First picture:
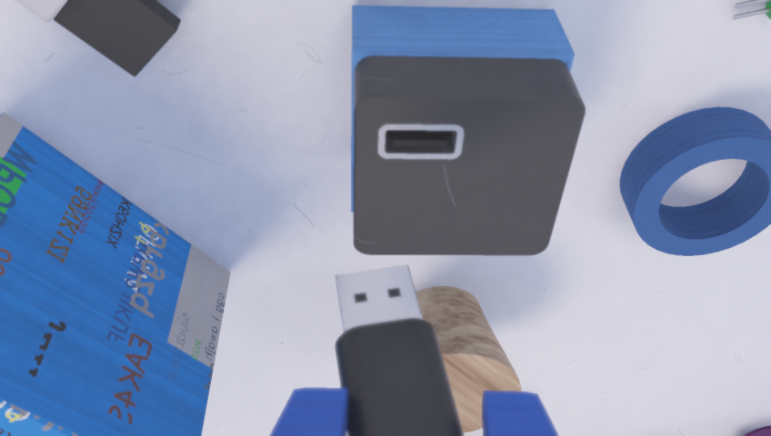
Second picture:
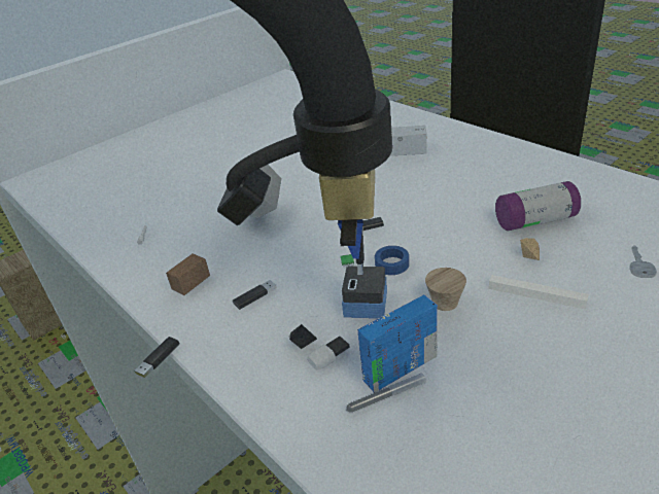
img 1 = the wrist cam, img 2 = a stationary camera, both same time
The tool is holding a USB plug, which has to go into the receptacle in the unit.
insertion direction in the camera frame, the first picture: [-0.03, -0.68, 0.74]
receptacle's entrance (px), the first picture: (420, 141)
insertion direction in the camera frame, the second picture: [0.10, 0.80, 0.59]
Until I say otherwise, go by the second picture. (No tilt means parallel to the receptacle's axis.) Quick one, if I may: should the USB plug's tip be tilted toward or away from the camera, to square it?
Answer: Away
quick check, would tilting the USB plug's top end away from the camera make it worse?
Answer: yes
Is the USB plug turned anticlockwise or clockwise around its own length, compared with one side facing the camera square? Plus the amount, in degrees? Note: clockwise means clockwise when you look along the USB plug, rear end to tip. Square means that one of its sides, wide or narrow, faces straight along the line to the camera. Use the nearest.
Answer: Hard to tell from this view: somewhere between 21 deg clockwise and 10 deg anticlockwise. A closer look or another angle would help.
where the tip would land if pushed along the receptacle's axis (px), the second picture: (362, 290)
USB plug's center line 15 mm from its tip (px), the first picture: (388, 352)
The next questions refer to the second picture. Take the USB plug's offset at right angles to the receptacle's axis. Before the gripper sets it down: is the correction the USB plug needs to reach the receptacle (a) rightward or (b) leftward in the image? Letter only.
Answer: b
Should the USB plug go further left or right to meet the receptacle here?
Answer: left
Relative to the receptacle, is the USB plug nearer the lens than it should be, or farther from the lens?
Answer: Nearer
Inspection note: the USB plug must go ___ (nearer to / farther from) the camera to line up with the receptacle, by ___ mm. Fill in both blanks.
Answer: Farther from, 10 mm
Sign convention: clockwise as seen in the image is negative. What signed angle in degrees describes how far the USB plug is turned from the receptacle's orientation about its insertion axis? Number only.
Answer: 4
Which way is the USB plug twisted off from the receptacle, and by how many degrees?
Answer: Counterclockwise, 4°
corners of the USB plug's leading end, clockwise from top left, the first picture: (334, 273), (408, 263), (408, 281), (336, 292)
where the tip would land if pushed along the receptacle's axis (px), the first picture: (370, 187)
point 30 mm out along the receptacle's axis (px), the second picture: (349, 259)
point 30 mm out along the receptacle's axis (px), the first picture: (434, 264)
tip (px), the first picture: (372, 277)
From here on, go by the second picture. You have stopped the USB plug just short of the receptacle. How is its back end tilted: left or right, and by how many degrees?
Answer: Right, 2°
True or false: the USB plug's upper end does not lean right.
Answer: false
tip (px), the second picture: (360, 271)
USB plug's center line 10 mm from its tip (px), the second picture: (360, 262)
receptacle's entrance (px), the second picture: (352, 284)
